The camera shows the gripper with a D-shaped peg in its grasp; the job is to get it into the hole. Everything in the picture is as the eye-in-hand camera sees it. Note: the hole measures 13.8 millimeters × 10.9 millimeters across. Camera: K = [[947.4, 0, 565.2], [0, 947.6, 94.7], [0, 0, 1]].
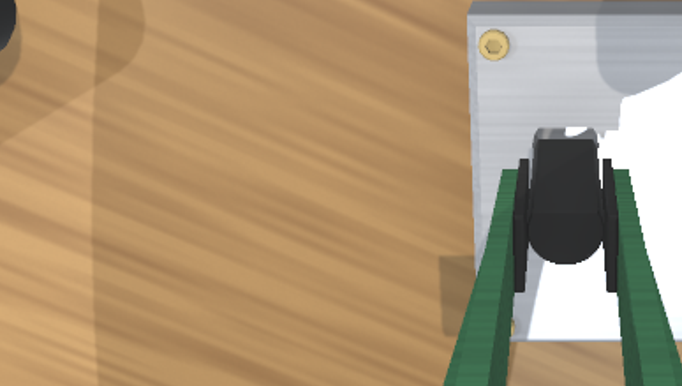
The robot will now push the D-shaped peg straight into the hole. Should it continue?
Yes. It's lined up and straight, so slide it straight in.
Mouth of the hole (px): (565,146)
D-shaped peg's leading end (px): (565,156)
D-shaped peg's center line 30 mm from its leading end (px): (565,222)
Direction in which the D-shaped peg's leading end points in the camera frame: [0.00, -0.32, 0.95]
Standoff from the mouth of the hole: 0.55 cm
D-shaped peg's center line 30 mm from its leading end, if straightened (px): (565,222)
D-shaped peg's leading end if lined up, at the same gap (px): (565,156)
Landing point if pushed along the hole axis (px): (565,146)
